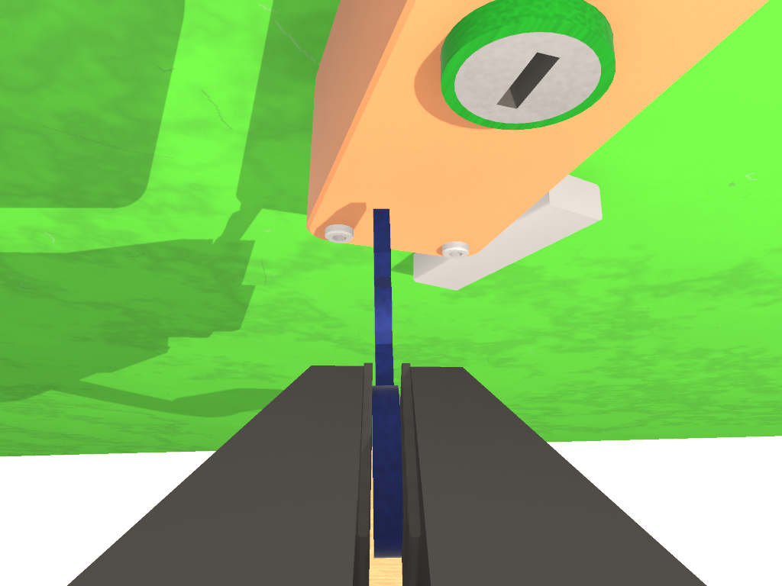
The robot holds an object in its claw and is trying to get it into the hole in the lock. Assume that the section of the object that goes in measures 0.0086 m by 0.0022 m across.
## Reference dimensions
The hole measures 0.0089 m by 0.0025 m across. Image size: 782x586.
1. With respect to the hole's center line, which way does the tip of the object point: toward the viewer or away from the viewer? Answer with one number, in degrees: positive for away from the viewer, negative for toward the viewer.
-0.9

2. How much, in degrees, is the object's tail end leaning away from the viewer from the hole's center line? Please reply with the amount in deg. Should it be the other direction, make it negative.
+0.9

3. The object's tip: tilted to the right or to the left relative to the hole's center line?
Left

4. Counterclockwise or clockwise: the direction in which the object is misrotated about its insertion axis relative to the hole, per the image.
counterclockwise

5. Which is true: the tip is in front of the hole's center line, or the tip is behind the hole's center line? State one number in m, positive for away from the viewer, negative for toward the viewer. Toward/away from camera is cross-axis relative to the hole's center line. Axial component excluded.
+0.027

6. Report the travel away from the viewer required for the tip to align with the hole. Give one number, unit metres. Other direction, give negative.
-0.027
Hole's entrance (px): (526, 82)
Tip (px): (381, 212)
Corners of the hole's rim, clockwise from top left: (537, 51), (560, 57), (516, 108), (496, 104)
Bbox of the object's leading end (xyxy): [373, 208, 389, 216]
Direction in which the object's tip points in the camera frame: [-0.02, -0.95, 0.31]
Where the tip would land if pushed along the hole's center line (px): (381, 205)
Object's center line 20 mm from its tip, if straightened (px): (377, 349)
